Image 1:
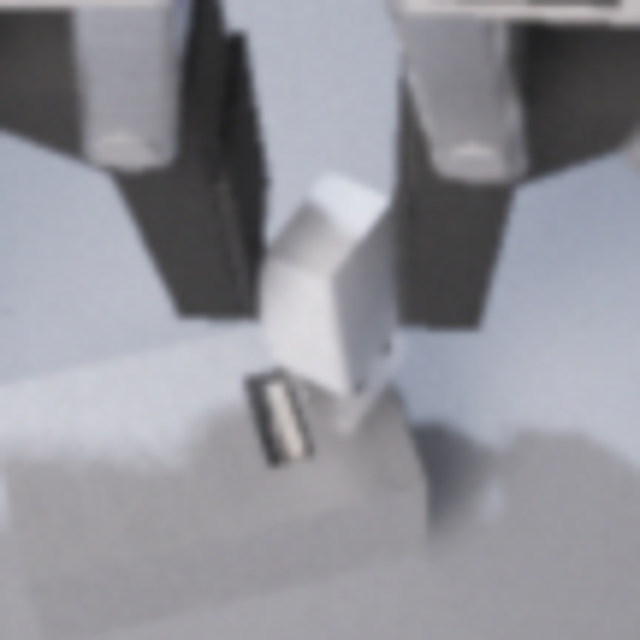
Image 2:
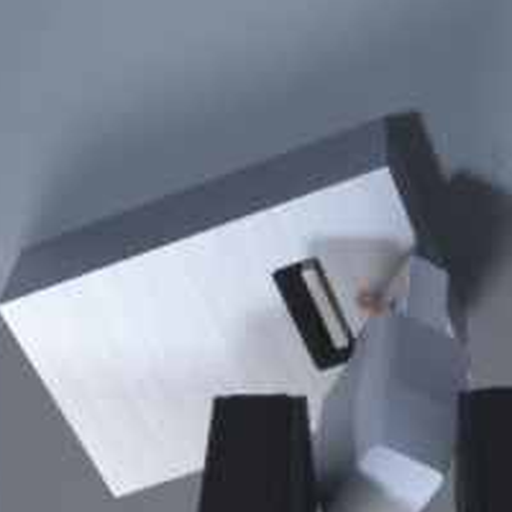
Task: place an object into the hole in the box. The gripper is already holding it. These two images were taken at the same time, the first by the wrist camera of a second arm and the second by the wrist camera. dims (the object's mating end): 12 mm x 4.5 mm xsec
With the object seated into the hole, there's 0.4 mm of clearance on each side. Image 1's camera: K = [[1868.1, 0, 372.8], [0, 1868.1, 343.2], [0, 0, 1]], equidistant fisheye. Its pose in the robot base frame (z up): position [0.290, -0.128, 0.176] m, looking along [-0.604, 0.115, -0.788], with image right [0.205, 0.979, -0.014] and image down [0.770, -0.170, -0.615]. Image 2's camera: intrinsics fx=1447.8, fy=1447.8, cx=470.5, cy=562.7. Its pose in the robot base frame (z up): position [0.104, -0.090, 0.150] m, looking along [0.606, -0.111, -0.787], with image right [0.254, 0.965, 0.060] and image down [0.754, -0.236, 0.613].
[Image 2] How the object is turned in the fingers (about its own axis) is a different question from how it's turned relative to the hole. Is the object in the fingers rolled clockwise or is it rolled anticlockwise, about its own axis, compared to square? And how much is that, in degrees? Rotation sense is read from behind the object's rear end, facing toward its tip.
Clockwise, 29.9 degrees
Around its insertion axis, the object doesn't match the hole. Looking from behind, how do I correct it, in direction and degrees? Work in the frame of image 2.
Counter-clockwise by 49.7°
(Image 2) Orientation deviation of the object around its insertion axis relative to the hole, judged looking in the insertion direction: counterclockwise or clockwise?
clockwise
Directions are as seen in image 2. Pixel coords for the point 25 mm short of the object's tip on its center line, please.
(385, 462)
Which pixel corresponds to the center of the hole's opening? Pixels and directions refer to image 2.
(317, 315)
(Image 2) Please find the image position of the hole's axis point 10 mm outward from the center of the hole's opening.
(314, 363)
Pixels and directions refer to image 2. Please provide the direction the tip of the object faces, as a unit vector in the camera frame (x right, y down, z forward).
[0.02, -0.70, 0.71]
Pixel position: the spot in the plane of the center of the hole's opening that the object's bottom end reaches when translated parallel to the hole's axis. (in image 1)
(361, 401)
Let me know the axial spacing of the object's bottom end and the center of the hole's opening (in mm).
3 mm
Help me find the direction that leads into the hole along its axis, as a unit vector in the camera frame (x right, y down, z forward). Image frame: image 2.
[-0.06, -0.61, 0.79]
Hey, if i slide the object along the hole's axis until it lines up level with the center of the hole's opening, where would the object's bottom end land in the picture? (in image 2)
(401, 292)
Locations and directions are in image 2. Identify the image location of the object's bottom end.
(401, 304)
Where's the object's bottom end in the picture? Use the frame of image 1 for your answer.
(360, 386)
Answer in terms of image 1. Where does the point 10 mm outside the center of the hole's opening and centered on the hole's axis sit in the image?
(272, 359)
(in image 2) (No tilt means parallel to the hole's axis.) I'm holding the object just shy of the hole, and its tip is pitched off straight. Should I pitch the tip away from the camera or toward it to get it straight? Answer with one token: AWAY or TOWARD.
AWAY
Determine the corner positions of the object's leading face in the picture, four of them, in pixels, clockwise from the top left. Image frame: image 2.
(410, 251), (449, 272), (392, 354), (355, 336)
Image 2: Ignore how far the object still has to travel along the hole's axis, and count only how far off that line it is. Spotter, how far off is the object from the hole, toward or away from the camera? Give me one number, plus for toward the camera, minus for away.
+3 mm
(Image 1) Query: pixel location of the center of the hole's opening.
(277, 416)
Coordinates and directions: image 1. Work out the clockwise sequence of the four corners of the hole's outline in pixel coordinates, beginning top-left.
(240, 376), (286, 365), (316, 457), (268, 469)
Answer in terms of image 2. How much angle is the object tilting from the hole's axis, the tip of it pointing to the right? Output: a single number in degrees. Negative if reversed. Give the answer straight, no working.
+4.4
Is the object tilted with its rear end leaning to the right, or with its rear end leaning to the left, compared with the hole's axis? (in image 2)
Left
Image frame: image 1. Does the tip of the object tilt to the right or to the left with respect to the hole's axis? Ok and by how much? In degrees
Right, 5.4 degrees
